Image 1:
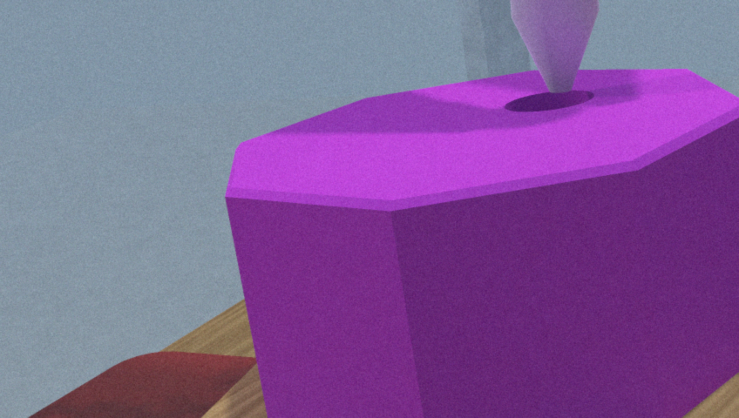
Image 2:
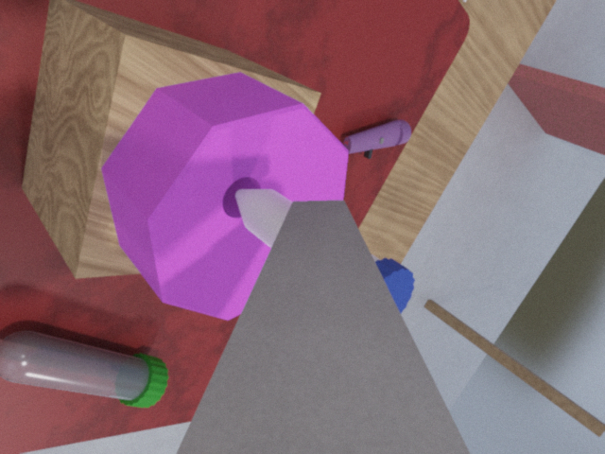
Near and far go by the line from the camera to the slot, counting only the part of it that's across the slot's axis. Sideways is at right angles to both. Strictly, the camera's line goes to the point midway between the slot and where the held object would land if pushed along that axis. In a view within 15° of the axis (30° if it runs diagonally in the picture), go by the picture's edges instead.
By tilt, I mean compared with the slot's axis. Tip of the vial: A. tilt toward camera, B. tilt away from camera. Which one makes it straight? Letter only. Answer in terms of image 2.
A
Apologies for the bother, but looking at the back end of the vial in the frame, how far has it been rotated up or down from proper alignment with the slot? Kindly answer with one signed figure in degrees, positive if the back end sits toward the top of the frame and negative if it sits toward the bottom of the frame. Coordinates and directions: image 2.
+2°
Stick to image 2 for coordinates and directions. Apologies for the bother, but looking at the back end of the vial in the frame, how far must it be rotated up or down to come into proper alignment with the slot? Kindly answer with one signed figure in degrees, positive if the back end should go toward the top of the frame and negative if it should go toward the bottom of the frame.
-2°
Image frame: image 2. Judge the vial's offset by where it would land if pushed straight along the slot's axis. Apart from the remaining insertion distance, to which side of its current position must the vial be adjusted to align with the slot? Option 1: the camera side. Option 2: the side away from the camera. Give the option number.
2
